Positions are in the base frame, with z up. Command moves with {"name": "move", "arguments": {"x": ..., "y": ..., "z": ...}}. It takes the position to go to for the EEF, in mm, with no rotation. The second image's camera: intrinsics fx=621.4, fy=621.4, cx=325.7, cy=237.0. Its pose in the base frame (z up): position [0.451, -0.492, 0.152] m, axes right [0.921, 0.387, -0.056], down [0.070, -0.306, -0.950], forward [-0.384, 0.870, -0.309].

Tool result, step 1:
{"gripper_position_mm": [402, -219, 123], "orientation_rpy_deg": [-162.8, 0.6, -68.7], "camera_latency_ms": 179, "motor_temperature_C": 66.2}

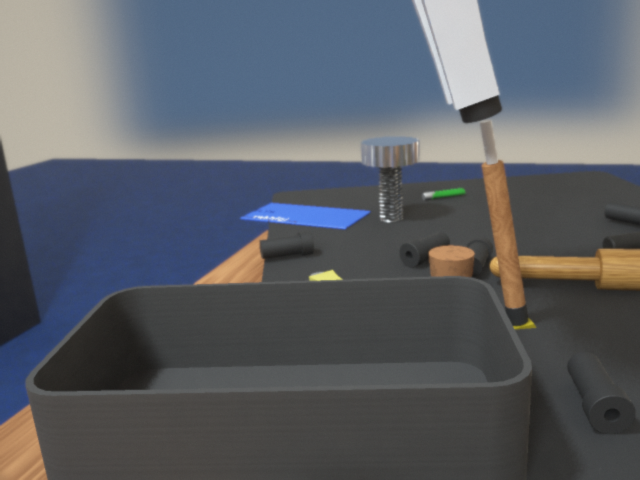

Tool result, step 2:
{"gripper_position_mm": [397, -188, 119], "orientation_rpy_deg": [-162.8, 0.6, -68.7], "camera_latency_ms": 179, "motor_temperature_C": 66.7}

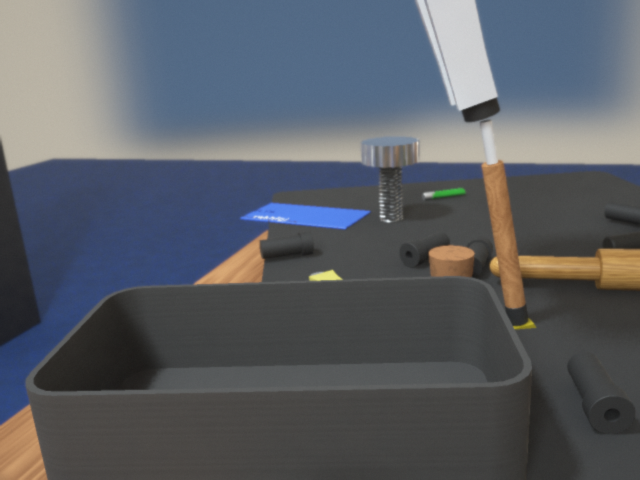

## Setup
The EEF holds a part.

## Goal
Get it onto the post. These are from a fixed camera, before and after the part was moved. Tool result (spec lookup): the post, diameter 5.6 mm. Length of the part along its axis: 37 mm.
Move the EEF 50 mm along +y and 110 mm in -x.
{"name": "move", "arguments": {"x": 287, "y": -138, "z": 119}}
